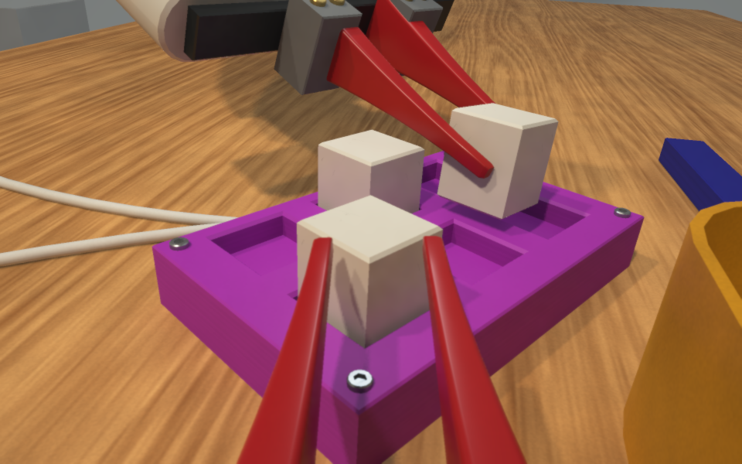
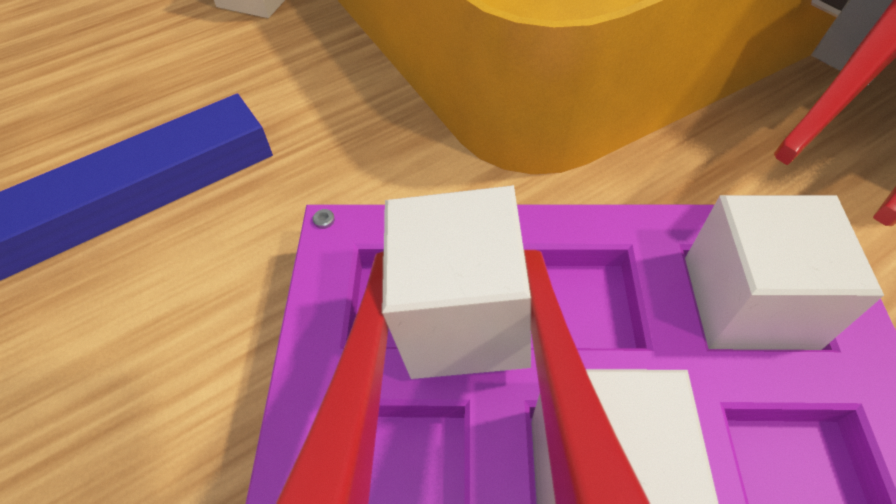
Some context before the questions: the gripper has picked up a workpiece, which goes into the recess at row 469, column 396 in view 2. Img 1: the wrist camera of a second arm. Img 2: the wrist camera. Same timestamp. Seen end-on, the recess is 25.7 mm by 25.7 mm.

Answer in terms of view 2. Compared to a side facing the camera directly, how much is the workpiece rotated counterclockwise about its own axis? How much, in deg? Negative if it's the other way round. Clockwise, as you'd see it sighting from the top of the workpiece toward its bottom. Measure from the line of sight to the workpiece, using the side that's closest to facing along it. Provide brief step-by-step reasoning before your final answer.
Across its bottom, its midline runs from x=415, y=327 to x=519, y=316
Square to the camera, that would run from x=415, y=332 to x=518, y=312
So it's rolled about 6° clockwise
So: -6

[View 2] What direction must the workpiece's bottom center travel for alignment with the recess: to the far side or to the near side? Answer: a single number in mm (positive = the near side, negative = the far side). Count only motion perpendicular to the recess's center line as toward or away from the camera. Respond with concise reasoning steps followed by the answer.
View 2: bottom at x=467, y=322, recess at x=396, y=469
View 1: bottom at x=487, y=201, recess at x=442, y=177
Let g be the gap along the axis, d the offset away from view 2's camera, and s the offset to the right in view 2
s ≈ 17.2 mm
In view 2 it looks 21.6 mm out along the axis: 0.27 g + 0.93 d - 0.26 s = 21.6
In view 1 it looks -6.3 mm out along the axis: 0.93 g - 0.18 d - 0.32 s = -6.3
Solving: g = 4.3 mm, d = 26.8 mm
So: 26.8

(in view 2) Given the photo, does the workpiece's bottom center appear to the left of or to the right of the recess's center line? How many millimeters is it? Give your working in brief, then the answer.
Bottom at x=467, y=322, recess at x=396, y=469
Gap along the axis ≈ 4.3 mm
Pushed straight in, it lands at x=466, y=331
Its miss has a component of 85.2 px right
Scale that way ≈ 4.96 px/mm
Offset = 85.2 / 4.96 = 17.2 mm
So: 17.2 mm right

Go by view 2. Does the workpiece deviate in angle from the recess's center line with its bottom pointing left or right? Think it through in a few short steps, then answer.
Bottom at x=467, y=322
20 mm back along its center line: x=456, y=270
If it were straight, that would be at x=467, y=270
The difference has a component of 10.5 px left
At about 5.48 px/mm, that's 10.5 / 5.48 = 1.9 mm
Its top leans asin(1.9 / 20) = 5° that way, so its bottom points right
So: right

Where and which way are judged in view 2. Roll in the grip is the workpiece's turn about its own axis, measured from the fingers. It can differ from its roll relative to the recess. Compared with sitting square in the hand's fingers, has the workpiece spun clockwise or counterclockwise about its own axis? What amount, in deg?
3 degrees counterclockwise

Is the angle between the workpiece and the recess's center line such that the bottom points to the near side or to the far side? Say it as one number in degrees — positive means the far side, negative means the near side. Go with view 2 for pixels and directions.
-1

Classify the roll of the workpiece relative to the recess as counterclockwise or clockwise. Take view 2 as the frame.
counterclockwise

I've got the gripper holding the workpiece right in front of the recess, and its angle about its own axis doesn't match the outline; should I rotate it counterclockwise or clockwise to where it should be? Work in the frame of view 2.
Rotate it 4° clockwise.
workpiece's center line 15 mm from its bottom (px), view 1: x=497, y=156
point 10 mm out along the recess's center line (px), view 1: x=445, y=151
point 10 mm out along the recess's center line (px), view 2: x=390, y=454
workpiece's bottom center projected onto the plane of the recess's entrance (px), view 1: x=485, y=213

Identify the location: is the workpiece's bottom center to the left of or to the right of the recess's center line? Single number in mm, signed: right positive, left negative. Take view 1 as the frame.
16.5

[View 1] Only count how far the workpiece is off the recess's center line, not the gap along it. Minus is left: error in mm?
16.5 mm
